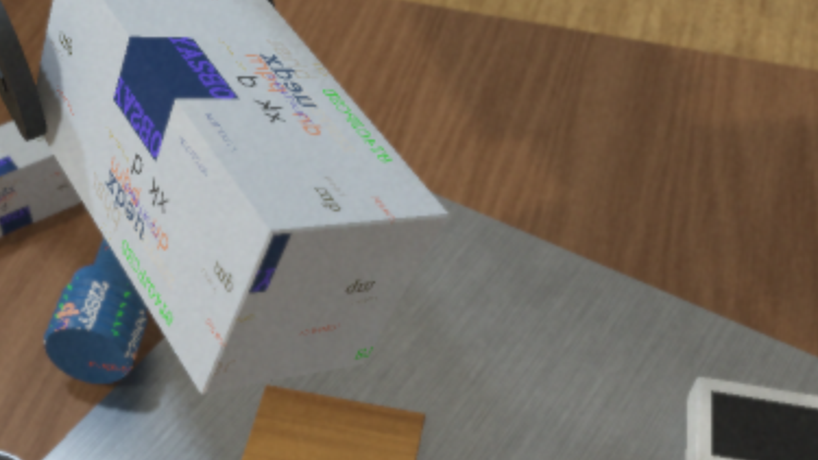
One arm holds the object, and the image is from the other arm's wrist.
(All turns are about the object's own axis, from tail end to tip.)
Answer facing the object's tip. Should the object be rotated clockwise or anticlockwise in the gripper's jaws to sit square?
Anticlockwise

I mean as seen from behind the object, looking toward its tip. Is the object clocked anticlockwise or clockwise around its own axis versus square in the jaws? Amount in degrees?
23° anticlockwise

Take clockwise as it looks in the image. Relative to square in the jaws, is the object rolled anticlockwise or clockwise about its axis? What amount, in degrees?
23° clockwise
